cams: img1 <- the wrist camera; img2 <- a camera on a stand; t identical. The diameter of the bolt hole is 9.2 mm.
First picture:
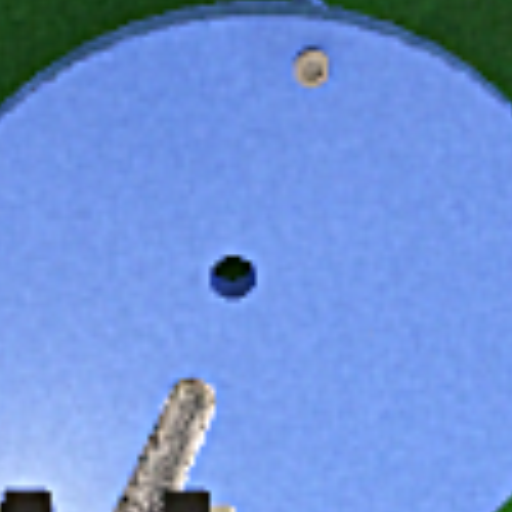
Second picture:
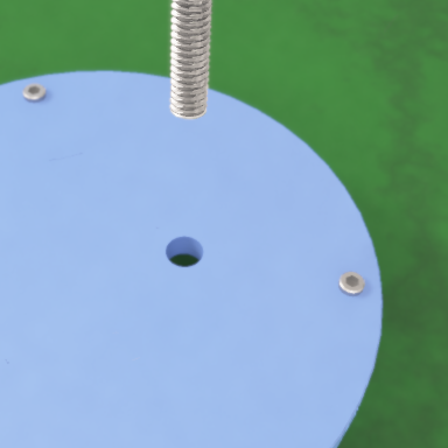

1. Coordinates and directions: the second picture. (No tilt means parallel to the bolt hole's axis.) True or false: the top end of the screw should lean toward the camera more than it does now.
True
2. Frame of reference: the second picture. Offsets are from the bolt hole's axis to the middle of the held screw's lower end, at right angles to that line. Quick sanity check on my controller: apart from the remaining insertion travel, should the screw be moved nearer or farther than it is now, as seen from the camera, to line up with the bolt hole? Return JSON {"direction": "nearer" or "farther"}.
{"direction": "nearer"}
